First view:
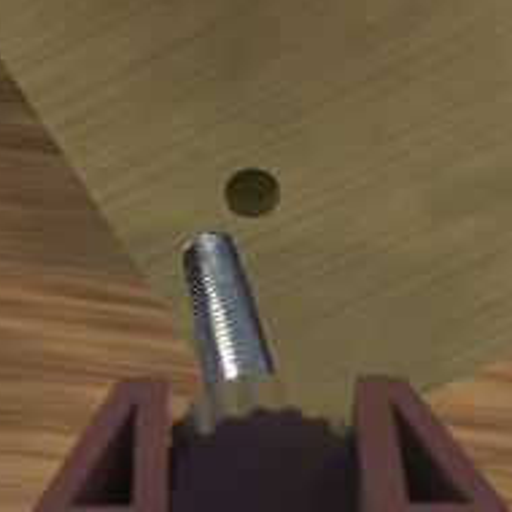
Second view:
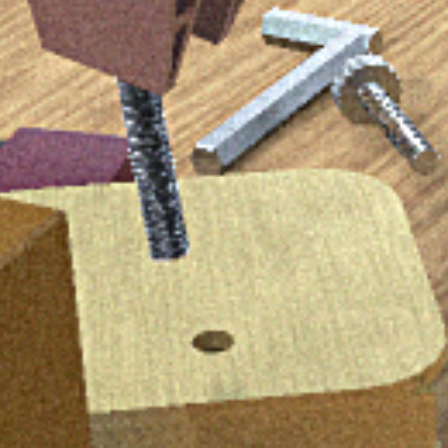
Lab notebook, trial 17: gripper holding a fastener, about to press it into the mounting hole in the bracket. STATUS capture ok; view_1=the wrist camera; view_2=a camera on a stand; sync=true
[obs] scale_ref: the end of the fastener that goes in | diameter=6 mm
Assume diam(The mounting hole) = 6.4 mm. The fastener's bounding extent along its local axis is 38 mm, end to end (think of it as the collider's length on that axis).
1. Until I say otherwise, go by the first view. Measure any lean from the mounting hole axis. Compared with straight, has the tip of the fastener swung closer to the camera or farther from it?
farther
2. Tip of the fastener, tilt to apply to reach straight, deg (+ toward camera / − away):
9°
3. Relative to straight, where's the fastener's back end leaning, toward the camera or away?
It's leaning toward the camera.
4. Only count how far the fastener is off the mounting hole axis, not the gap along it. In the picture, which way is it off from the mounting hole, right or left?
left
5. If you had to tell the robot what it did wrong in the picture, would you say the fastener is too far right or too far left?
I'd say it's too far left.
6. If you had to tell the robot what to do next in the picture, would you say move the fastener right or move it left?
I'd say move it right.
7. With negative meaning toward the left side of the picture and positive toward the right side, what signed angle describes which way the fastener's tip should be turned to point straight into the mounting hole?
+5°
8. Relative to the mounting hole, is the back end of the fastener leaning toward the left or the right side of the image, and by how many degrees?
Toward the right side, 5 degrees
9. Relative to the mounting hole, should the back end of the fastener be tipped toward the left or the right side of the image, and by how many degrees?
Toward the left side, 5 degrees
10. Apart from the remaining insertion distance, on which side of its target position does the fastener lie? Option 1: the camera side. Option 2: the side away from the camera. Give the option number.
1
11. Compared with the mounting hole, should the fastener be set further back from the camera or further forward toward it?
Further back
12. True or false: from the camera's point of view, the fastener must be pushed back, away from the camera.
True
